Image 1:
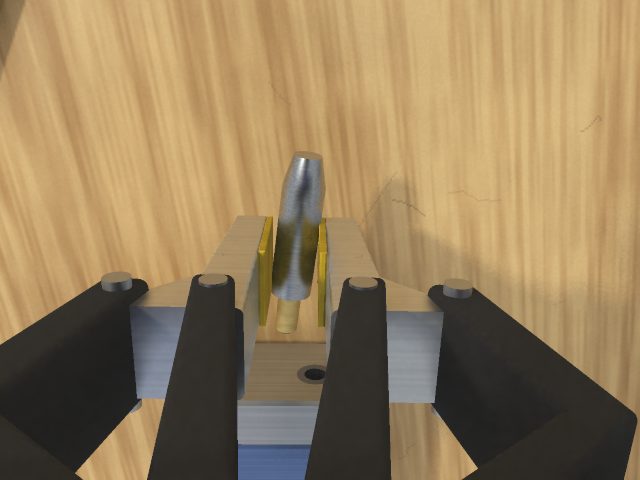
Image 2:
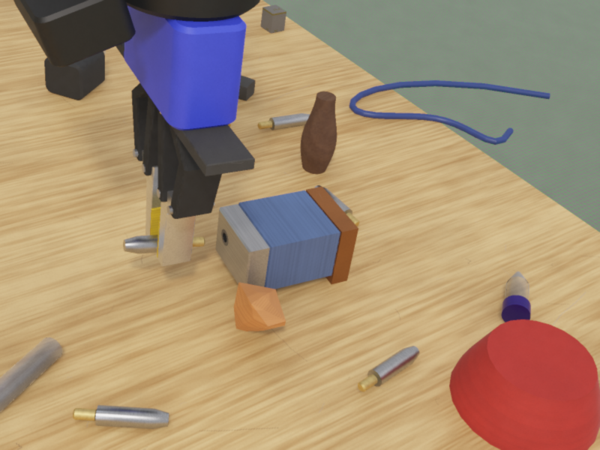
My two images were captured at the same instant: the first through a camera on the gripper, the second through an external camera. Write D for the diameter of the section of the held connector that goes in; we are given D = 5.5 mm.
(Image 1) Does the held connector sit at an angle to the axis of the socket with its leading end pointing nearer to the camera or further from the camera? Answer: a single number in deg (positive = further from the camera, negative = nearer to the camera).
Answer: 5
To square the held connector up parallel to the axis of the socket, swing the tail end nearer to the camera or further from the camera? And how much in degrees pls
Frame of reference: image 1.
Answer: Further, 5 degrees
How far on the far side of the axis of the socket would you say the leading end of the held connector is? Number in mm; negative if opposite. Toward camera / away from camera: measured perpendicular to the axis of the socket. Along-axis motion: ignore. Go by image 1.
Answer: -7
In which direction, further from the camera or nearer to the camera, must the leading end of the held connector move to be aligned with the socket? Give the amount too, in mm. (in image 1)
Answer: Further, 7 mm
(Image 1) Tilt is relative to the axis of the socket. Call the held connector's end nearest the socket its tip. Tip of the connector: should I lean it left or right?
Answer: Right.
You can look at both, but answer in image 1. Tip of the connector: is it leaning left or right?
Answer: Left.
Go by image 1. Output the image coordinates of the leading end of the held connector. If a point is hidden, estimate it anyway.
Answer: [285, 329]
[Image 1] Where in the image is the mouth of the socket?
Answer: [315, 374]
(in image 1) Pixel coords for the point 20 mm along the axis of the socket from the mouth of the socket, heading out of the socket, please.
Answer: [316, 305]
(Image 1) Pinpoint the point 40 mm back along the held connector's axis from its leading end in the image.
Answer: [305, 174]
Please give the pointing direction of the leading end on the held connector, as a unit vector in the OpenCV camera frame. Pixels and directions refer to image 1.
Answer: [-0.13, 0.91, 0.39]
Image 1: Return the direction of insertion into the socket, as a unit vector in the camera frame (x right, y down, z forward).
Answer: [-0.02, 0.95, 0.31]
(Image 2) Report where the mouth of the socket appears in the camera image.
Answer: [224, 237]
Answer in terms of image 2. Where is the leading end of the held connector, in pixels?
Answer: [204, 241]
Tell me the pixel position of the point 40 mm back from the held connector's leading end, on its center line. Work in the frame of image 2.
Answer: [132, 245]
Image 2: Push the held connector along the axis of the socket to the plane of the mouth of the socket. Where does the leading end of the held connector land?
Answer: [231, 235]
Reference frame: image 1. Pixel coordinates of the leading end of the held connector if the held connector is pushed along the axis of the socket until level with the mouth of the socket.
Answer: [285, 388]
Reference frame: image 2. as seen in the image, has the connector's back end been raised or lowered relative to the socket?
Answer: it's been raised.
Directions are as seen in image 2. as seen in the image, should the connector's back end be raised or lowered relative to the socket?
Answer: it should be lowered.
